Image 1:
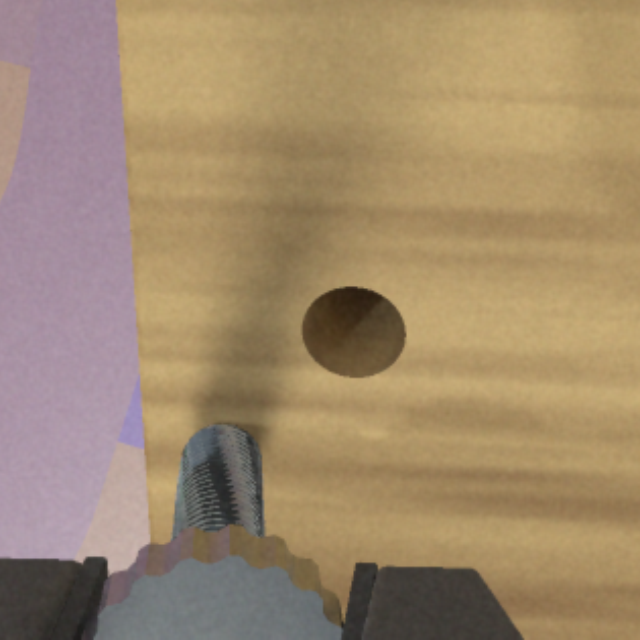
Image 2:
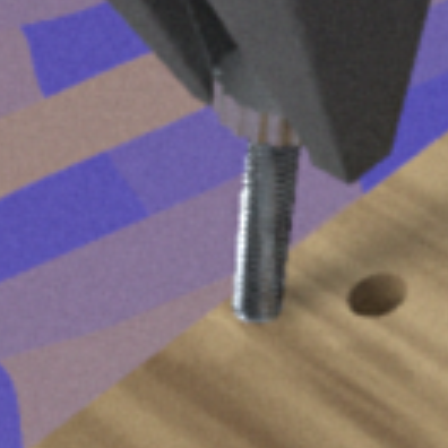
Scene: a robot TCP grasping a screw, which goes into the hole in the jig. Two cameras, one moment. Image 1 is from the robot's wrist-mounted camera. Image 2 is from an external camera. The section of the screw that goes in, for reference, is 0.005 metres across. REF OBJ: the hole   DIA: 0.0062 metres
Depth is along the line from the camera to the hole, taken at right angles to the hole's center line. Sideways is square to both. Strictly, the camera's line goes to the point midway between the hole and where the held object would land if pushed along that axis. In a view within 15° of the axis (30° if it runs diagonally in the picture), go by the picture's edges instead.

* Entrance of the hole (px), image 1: [353, 332]
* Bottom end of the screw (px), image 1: [221, 460]
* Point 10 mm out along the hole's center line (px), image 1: [330, 425]
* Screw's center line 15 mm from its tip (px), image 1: [217, 555]
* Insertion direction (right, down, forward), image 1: [0.01, -0.37, 0.93]
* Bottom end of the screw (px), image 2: [257, 308]
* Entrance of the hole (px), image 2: [377, 295]
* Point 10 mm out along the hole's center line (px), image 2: [354, 226]
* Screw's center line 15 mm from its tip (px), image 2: [269, 196]
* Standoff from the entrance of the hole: 1 mm
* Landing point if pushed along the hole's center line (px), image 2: [259, 314]
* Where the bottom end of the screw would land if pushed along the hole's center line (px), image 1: [223, 452]
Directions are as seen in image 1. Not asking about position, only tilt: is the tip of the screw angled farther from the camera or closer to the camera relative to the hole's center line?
Farther
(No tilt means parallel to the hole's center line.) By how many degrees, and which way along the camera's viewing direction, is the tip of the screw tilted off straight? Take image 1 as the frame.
17.8° away from the camera
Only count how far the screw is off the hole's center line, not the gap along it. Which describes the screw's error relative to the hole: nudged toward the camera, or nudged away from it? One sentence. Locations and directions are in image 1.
It's nudged away from the camera.
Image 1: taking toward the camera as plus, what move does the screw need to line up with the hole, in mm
+11 mm
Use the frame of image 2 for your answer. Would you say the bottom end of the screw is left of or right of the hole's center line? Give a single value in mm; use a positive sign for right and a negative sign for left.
-11
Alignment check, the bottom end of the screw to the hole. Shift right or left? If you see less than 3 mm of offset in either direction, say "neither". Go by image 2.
Right
